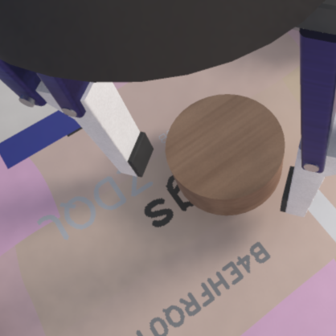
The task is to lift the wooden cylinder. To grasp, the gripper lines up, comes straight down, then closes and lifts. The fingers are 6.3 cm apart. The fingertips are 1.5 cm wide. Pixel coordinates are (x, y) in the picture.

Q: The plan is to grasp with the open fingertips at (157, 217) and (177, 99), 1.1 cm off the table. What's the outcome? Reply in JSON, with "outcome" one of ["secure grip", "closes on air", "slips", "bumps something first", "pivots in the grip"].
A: {"outcome": "slips"}
